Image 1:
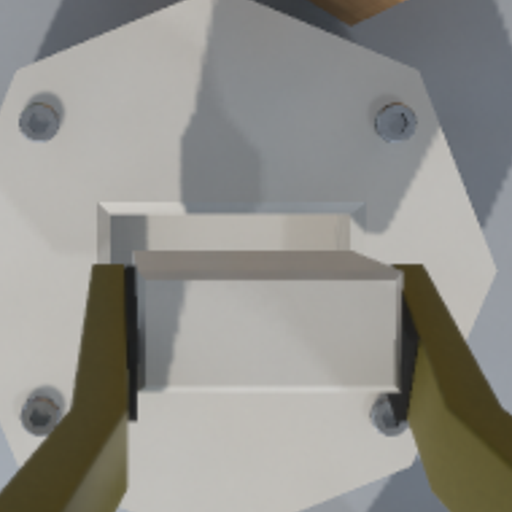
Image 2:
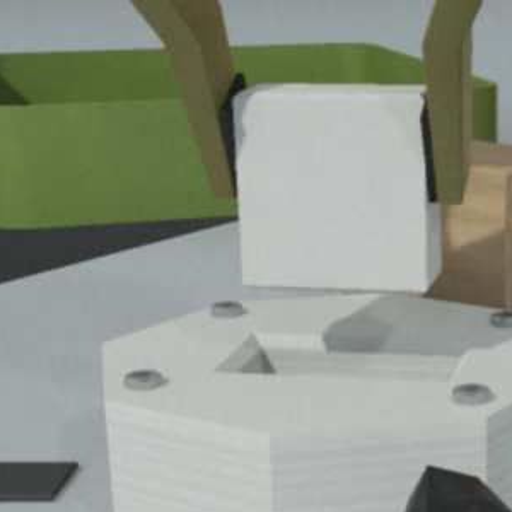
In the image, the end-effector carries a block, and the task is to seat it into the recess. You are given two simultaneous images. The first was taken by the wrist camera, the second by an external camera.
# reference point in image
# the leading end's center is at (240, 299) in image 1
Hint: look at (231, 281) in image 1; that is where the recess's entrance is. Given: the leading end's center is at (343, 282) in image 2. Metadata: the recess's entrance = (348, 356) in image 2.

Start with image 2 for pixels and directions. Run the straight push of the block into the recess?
Yes. It's lined up and straight, so guide it straight in.

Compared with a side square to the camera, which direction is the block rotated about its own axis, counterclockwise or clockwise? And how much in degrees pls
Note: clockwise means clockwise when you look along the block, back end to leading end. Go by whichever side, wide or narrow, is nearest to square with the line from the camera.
Clockwise, 14 degrees

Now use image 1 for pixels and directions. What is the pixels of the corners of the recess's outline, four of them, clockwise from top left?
(110, 215), (352, 215), (350, 347), (110, 347)

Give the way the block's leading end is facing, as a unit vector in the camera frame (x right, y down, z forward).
[0.00, -0.07, 1.00]

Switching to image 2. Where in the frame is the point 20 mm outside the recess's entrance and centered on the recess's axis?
(344, 239)

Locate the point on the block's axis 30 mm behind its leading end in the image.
(338, 97)

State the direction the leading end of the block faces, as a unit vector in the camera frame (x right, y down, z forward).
[0.01, 0.95, 0.32]

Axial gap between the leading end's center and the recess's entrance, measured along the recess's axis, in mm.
12.9 mm

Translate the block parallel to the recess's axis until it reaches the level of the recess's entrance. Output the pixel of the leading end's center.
(346, 357)

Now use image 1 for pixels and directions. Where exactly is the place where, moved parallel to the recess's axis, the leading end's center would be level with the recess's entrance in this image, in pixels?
(230, 289)
